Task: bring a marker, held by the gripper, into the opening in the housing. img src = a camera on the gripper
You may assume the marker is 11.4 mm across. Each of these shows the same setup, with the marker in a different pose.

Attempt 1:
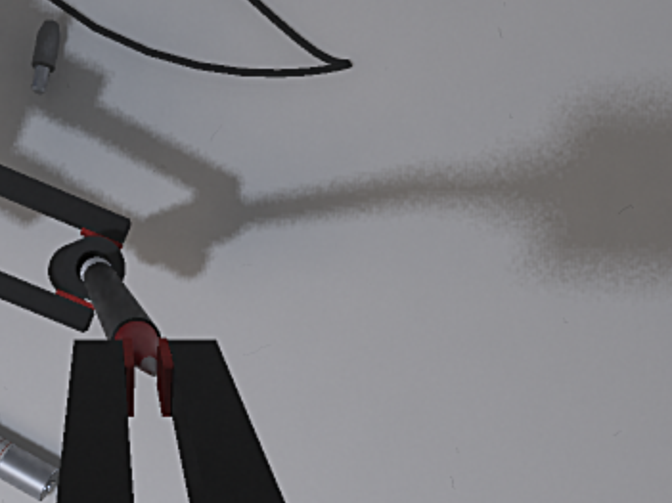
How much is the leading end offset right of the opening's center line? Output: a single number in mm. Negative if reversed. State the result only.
0

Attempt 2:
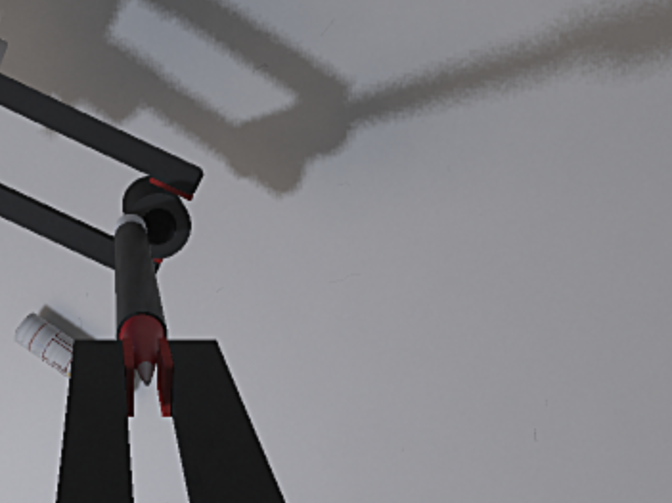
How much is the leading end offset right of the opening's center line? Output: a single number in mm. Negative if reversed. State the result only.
-10

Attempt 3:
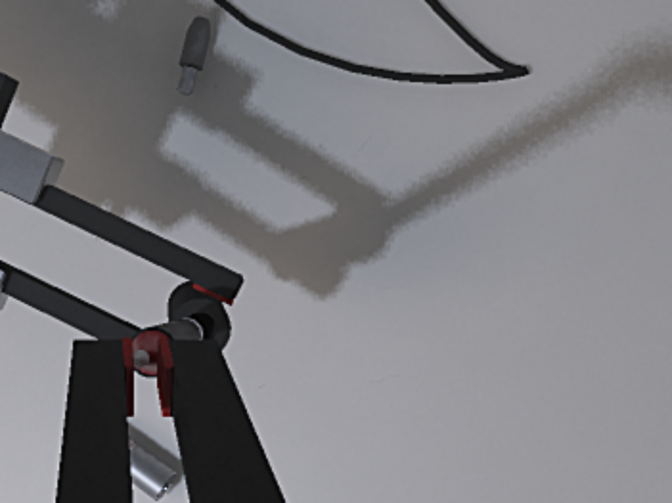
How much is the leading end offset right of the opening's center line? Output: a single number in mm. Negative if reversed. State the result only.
-5
